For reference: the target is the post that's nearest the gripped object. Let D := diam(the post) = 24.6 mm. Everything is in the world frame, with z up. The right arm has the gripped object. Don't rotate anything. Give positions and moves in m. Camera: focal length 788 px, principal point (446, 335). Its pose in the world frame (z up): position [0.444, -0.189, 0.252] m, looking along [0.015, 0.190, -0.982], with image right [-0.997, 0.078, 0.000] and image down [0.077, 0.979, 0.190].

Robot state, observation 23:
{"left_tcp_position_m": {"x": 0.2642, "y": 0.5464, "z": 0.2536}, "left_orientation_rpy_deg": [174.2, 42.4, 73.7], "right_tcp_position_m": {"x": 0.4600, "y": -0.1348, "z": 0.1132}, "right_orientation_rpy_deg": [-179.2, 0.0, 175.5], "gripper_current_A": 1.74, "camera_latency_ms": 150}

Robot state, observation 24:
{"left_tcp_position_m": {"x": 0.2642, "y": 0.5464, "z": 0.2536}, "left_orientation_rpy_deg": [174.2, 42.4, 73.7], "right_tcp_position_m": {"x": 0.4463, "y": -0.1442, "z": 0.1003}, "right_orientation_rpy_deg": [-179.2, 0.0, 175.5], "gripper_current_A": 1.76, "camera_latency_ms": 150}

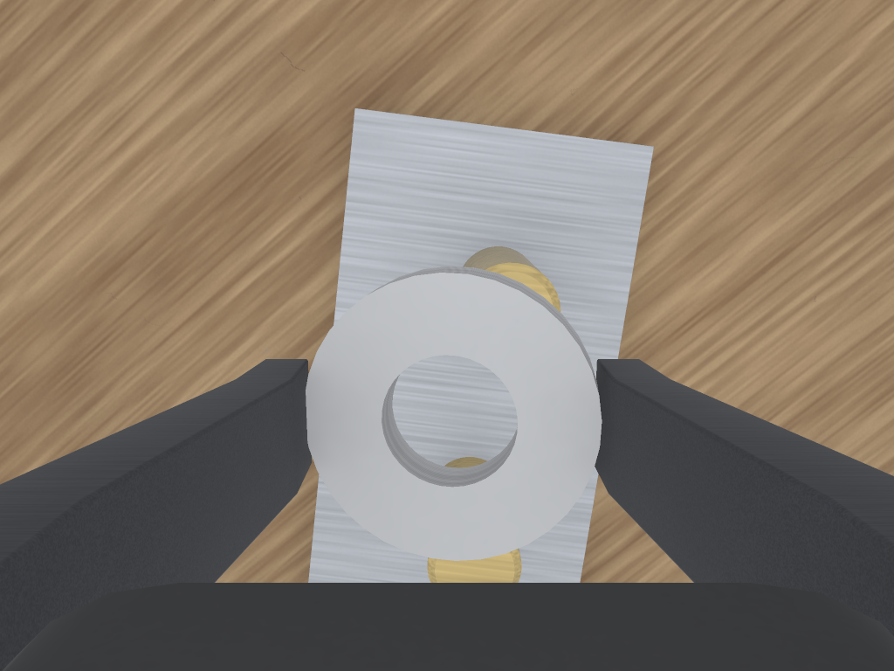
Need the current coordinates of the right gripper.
{"x": 0.4463, "y": -0.1442, "z": 0.1003}
